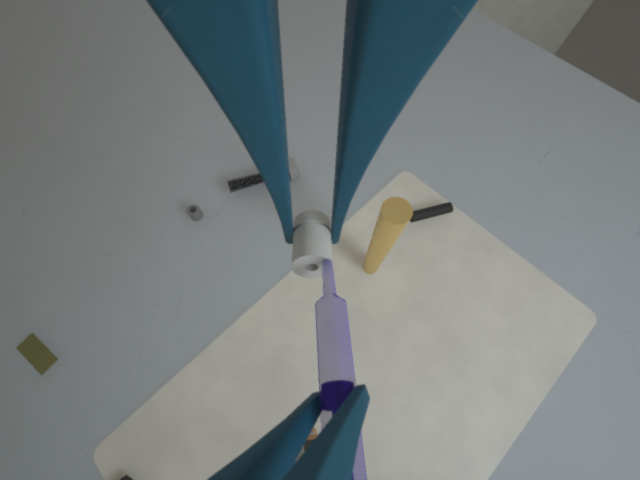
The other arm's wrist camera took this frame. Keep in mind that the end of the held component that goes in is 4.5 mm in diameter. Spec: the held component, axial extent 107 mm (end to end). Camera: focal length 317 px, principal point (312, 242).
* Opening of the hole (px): (312, 267)
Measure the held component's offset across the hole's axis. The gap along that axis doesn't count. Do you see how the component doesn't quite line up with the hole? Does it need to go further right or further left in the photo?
It needs to go further left.
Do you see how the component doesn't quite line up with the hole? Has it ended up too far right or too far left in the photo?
It's ended up too far right.
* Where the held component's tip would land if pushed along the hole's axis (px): (327, 260)
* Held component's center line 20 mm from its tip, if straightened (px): (328, 311)
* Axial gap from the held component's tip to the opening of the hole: 0.4 mm
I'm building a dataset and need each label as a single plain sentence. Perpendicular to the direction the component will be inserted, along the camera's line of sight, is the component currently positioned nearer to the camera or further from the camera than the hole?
It is positioned nearer to the camera.
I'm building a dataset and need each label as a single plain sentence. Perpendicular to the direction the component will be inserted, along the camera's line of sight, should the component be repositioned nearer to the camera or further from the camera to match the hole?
It should be repositioned further from the camera.
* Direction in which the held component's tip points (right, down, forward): [-0.04, -0.79, 0.61]
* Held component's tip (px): (327, 261)
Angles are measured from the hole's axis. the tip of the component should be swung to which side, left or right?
right
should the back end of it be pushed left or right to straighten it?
left
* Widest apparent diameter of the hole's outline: 13 px
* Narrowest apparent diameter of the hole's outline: 7 px
